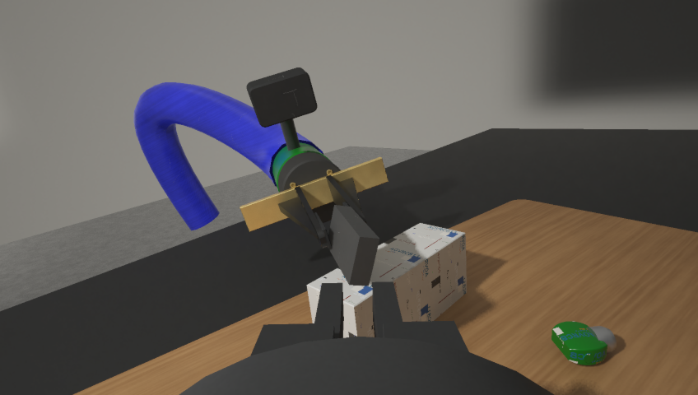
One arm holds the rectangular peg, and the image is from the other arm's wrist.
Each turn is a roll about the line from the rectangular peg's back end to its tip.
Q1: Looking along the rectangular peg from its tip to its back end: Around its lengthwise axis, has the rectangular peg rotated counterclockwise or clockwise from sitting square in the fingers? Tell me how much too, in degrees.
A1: 28 deg clockwise

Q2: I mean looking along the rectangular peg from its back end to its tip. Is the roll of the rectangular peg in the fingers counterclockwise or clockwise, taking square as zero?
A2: counterclockwise

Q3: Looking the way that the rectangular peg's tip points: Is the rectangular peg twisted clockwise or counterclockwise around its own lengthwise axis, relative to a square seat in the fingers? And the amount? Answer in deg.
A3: 28 deg counterclockwise
